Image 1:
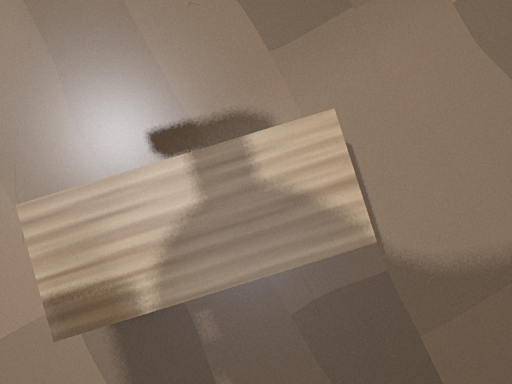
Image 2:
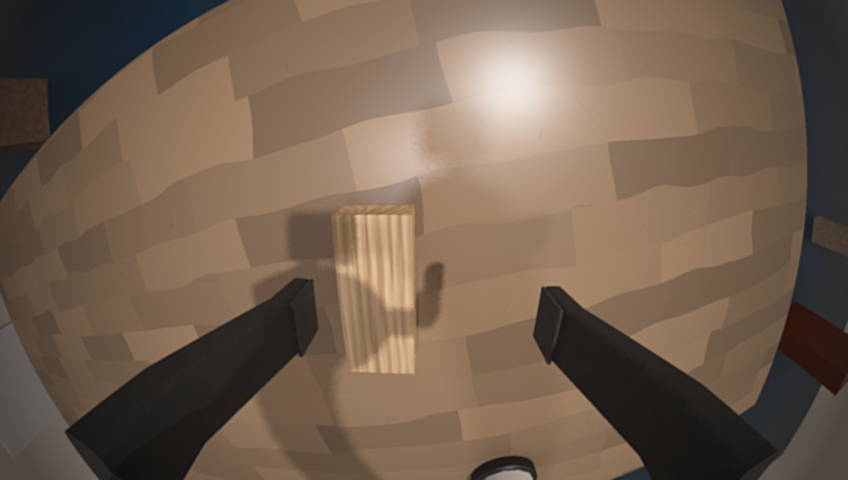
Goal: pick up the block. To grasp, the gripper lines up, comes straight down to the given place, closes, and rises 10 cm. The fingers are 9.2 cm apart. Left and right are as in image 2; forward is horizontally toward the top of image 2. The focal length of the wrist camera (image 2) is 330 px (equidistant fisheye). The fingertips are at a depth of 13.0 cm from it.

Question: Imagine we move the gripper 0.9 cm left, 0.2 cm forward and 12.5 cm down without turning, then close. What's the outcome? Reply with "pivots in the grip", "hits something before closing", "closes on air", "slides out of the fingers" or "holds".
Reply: hits something before closing

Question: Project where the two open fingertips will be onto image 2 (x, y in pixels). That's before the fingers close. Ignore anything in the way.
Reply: (356, 228) and (476, 232)
